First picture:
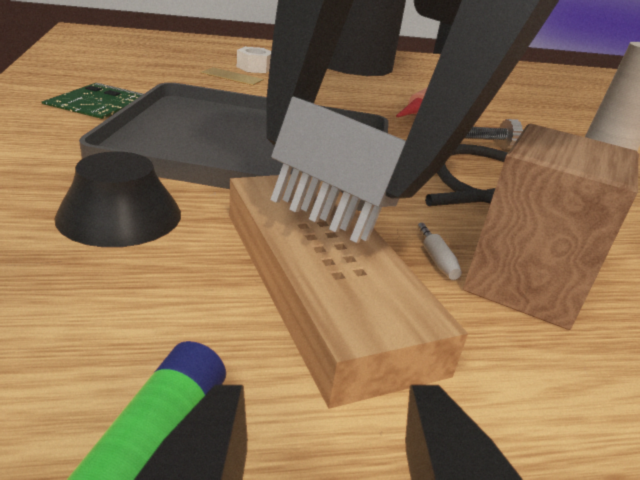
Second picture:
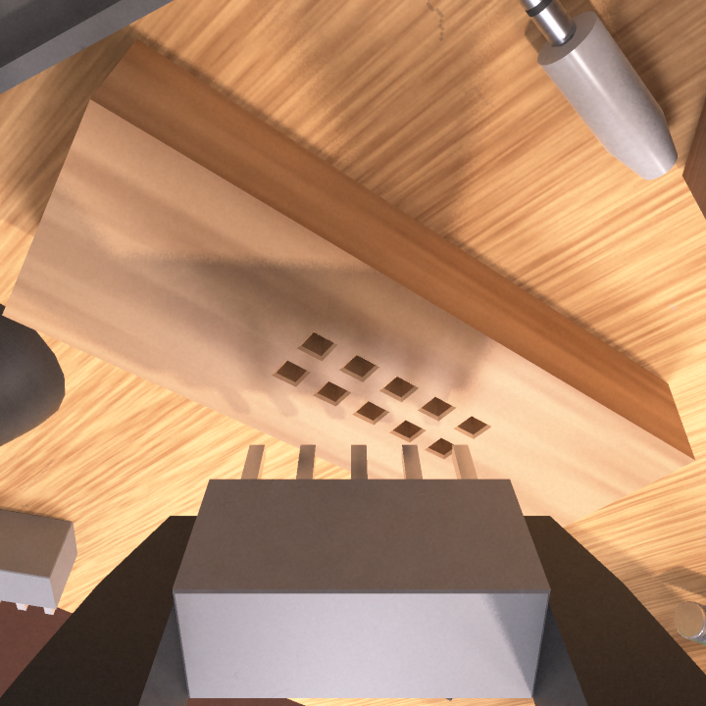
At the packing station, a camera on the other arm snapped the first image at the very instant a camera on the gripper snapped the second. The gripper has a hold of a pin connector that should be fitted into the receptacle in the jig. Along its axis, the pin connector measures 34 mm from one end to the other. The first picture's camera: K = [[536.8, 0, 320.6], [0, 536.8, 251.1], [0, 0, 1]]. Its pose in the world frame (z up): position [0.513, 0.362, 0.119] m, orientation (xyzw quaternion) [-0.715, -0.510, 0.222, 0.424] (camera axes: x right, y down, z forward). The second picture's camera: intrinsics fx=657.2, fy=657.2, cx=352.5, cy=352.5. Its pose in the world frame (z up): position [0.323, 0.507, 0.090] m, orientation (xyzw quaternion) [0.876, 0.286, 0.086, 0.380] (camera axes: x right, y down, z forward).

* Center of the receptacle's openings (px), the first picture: (330, 247)
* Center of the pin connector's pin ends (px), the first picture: (318, 219)
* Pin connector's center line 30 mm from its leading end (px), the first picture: (351, 134)
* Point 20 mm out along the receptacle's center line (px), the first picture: (338, 196)
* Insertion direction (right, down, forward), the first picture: [-0.12, 0.83, 0.54]
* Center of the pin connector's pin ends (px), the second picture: (358, 471)
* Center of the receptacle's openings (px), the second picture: (384, 401)
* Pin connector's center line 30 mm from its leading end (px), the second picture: (360, 617)
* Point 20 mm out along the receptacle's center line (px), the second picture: (380, 505)
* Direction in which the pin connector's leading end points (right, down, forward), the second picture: [0.00, -0.42, 0.91]
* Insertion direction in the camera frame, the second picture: [0.07, -0.71, 0.70]
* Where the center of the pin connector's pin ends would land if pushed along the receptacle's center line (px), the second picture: (362, 416)
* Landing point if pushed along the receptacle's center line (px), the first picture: (315, 248)
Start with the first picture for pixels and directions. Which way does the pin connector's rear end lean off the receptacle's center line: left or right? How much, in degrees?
Right, 13°
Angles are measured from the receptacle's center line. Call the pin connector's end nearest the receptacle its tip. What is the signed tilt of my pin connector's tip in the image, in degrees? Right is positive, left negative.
-13°
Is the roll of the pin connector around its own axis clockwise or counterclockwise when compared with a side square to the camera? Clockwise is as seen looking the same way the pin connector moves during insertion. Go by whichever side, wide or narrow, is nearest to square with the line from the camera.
Clockwise
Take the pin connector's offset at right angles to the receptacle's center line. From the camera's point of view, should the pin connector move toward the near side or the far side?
Toward the far side.
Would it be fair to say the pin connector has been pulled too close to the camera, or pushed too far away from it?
pulled
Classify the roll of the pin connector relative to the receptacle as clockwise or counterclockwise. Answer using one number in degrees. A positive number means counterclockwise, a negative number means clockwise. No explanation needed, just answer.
35
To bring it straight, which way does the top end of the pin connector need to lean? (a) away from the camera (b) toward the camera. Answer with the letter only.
b
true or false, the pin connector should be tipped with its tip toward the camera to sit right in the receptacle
false
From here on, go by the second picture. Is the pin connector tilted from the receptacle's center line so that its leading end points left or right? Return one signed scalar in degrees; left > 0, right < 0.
3
